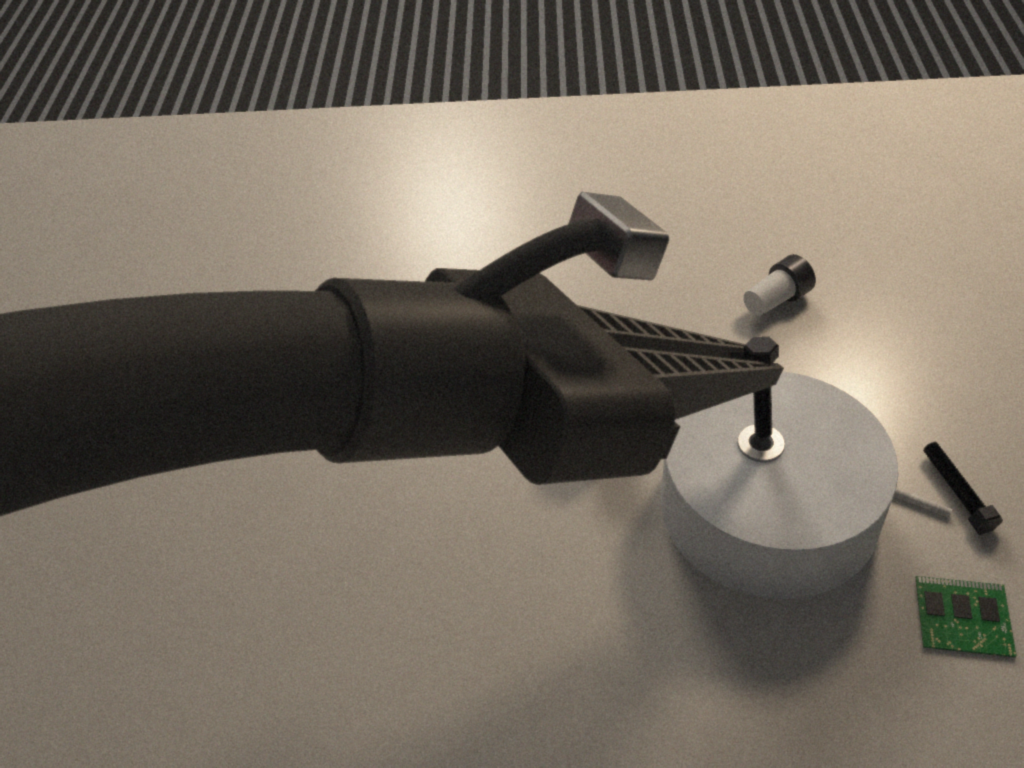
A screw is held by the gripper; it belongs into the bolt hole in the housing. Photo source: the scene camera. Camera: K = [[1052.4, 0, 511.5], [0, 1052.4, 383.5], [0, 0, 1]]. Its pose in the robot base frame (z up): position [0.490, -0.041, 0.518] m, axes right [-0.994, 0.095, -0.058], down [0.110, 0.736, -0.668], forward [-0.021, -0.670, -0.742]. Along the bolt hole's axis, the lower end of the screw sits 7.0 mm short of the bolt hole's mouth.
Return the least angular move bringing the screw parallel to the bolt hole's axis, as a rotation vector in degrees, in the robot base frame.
[-12, -5, 0]

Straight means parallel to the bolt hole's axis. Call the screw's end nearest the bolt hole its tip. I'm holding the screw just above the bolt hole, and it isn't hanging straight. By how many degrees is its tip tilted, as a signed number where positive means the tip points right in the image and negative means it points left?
9°

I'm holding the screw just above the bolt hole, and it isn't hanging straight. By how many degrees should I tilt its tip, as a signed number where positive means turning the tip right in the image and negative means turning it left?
-9°

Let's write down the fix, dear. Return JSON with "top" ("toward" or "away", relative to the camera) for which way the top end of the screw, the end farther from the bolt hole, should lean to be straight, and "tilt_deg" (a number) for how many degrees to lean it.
{"top": "toward", "tilt_deg": 9}

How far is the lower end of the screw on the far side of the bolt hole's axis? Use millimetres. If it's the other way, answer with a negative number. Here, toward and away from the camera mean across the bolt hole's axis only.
0.4

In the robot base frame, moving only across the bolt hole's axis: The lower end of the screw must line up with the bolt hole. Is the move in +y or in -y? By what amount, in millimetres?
0.2 mm +y
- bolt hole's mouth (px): [761, 441]
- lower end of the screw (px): [763, 433]
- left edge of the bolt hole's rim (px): [750, 439]
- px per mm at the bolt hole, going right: 1.8
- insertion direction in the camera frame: [0.06, 0.67, 0.74]
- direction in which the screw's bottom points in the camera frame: [0.16, 0.79, 0.59]
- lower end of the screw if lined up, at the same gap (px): [762, 433]
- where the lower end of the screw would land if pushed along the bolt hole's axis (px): [761, 441]
